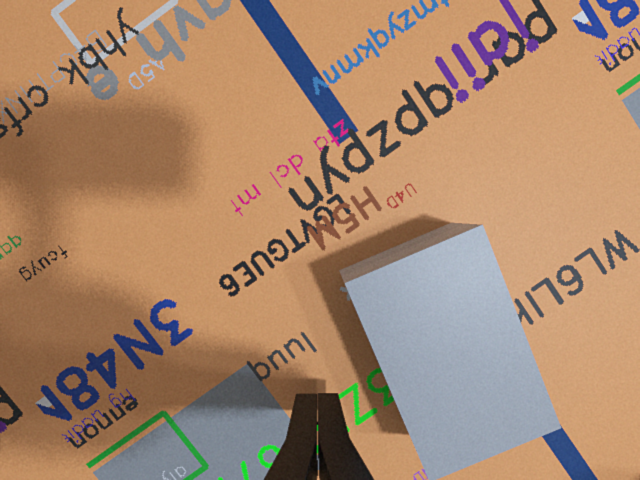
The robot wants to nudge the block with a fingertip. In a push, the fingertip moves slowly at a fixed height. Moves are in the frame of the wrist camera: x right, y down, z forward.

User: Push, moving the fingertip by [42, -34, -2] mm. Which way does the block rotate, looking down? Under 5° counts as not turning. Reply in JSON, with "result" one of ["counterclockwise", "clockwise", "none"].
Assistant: {"result": "clockwise"}

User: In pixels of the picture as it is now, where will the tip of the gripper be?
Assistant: [414, 334]

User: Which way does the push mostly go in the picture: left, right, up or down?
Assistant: right

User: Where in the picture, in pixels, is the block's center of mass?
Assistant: [441, 342]

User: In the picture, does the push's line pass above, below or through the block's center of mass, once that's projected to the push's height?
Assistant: Above it
